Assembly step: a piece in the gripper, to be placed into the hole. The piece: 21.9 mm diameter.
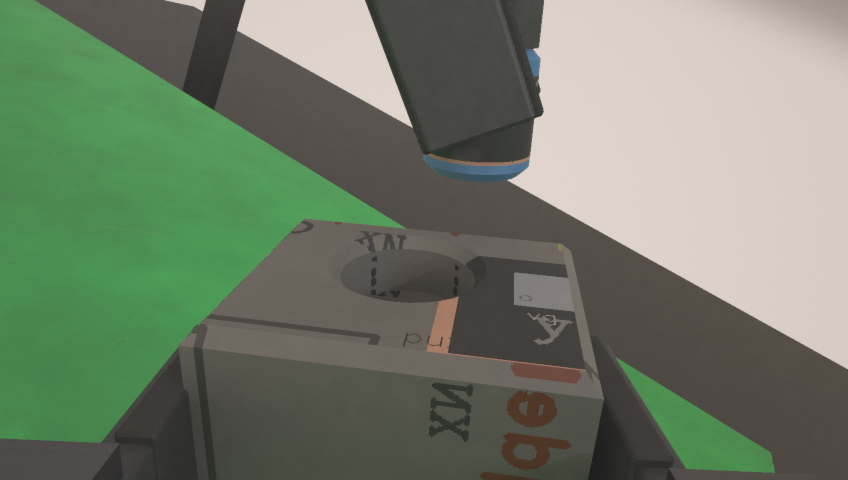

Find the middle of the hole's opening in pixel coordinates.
[408, 264]
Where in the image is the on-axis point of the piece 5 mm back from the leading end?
[477, 146]
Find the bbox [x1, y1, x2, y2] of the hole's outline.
[341, 239, 475, 296]
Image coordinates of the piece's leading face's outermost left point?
[432, 167]
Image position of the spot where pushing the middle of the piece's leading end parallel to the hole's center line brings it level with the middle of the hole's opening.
[471, 212]
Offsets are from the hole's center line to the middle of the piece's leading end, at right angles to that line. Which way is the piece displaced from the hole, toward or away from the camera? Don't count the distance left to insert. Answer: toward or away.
away
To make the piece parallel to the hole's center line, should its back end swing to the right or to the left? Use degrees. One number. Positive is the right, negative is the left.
0
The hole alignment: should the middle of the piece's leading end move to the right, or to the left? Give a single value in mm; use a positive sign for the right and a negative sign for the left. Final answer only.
-11.4
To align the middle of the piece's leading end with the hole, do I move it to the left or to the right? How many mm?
Left, 11.4 mm
